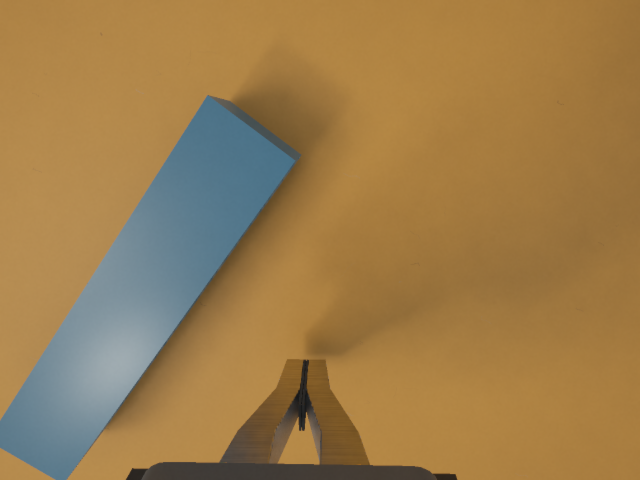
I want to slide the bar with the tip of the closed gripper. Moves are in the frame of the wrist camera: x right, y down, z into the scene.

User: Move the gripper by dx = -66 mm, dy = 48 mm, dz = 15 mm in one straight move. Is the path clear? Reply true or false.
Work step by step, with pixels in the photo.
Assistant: Path of the gripper's tip: [306, 370] to [160, 469]
Height above the table: 11 mm to 11 mm
Nothing is in the way.
Answer: true

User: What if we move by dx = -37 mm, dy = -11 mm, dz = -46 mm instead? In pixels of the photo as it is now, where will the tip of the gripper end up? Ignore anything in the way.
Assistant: [180, 381]

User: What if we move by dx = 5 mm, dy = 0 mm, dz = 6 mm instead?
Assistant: [319, 366]
